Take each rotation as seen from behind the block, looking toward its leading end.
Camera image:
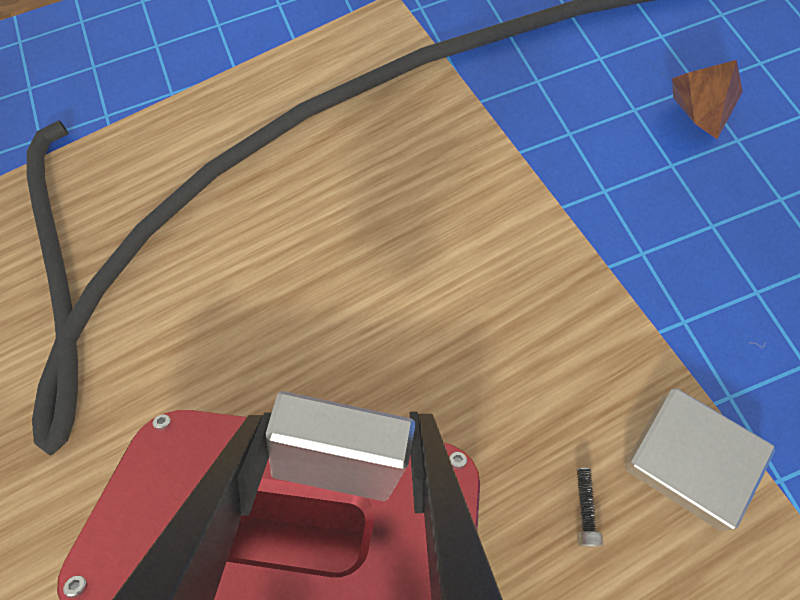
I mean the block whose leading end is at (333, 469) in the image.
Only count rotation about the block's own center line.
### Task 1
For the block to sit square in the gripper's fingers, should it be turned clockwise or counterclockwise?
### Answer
Counterclockwise
